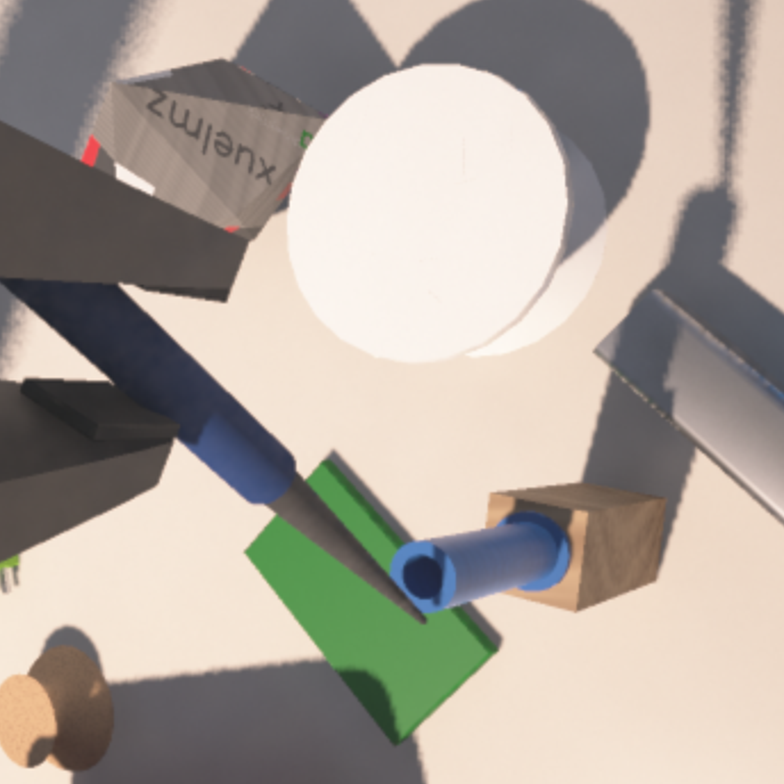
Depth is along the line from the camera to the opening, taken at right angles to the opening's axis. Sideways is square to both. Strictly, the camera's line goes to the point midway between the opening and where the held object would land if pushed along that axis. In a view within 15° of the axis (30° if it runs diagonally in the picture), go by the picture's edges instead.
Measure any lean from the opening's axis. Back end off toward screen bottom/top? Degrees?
Toward screen top, 31°
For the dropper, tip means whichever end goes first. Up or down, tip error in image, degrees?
Down 31°
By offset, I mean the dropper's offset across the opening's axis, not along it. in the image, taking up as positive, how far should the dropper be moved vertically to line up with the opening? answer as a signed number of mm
+7 mm
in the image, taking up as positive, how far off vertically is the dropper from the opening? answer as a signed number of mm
-7 mm
